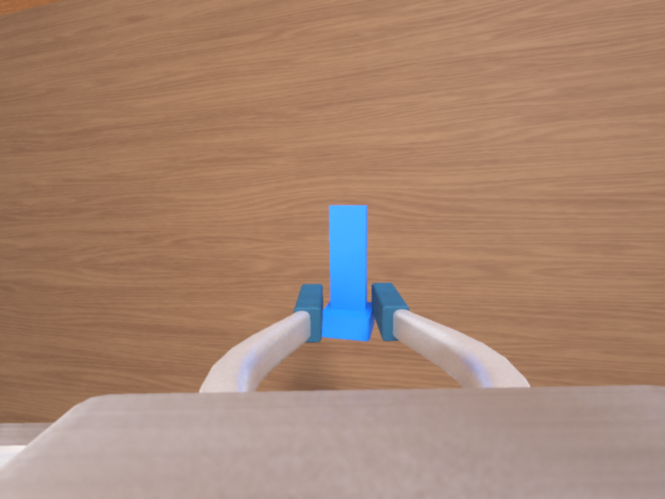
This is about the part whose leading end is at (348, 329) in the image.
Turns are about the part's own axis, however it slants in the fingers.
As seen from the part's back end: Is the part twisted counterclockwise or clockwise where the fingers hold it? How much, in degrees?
14 degrees clockwise
